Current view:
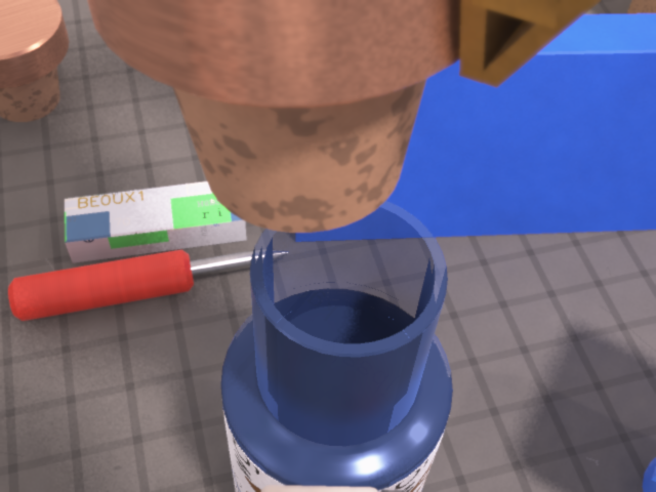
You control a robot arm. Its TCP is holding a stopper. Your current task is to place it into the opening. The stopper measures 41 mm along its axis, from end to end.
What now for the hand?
Tilt the stopper's back end 3 degrees right and 6 degrees towards the camera, pivoting on its lower end. Shift the stopper 8 mm right and 14 mm away from the camera. Then push it straight in.
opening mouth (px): (349, 268)
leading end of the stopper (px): (303, 161)
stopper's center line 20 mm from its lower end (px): (298, 33)
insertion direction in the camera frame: [-0.04, 0.59, 0.81]
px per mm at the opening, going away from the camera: 4.3
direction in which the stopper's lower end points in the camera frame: [0.01, 0.67, 0.74]
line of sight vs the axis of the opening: 35 degrees
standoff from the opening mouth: 45 mm
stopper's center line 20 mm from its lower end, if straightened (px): (305, 45)
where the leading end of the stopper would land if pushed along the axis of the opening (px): (299, 329)
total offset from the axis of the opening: 16 mm
